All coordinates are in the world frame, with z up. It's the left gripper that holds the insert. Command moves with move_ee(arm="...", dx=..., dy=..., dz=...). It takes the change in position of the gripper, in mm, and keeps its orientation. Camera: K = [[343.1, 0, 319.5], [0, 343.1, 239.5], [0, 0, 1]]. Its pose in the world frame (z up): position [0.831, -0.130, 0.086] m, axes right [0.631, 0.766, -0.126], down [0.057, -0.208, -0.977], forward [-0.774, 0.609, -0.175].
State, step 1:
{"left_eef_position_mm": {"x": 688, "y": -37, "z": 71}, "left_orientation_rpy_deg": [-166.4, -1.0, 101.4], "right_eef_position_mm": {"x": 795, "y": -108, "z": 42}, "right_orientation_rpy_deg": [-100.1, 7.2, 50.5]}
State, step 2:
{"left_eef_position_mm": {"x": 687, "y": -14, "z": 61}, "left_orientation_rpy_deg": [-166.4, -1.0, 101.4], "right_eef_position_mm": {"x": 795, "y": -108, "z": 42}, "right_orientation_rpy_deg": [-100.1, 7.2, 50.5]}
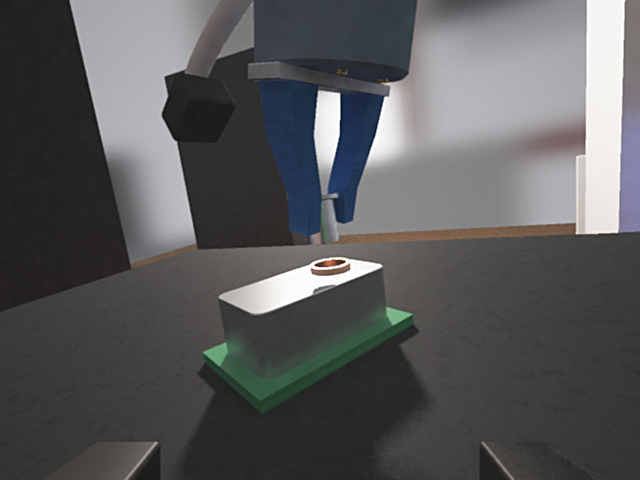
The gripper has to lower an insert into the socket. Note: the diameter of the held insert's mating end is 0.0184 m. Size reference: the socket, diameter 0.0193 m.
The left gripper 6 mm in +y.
move_ee(arm="left", dx=0, dy=6, dz=0)
